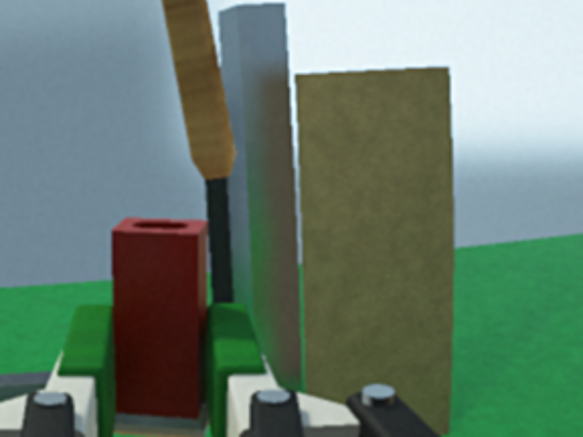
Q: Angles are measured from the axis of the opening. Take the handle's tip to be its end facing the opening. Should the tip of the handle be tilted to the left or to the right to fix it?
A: The tip should be tilted to the left.
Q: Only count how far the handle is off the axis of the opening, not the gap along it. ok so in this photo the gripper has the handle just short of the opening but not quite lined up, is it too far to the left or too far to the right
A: too far to the right
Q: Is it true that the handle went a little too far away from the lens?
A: Yes
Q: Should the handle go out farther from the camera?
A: No
